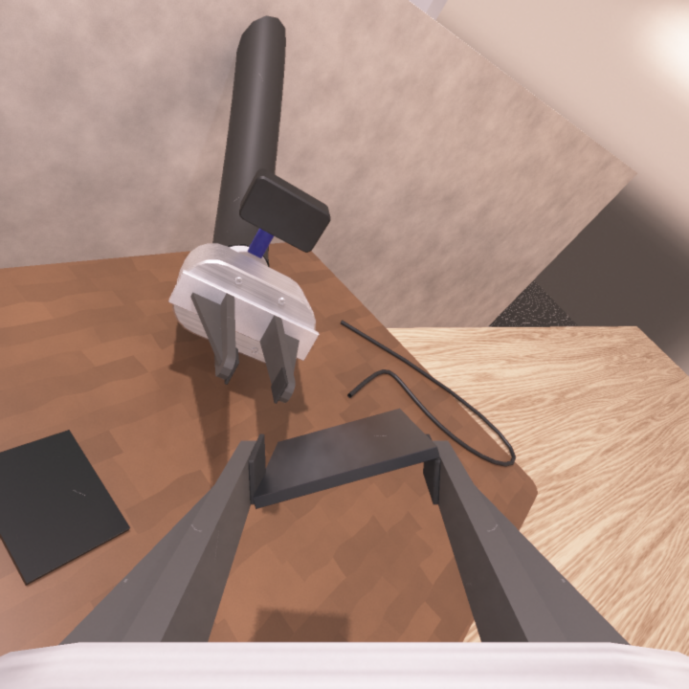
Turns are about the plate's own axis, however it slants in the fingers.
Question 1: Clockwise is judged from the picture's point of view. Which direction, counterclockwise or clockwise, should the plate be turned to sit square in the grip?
Clockwise
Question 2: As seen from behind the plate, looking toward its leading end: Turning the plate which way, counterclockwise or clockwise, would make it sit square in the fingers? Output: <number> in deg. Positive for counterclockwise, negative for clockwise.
-15
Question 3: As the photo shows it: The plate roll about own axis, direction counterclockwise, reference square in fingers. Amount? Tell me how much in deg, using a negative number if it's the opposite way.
15
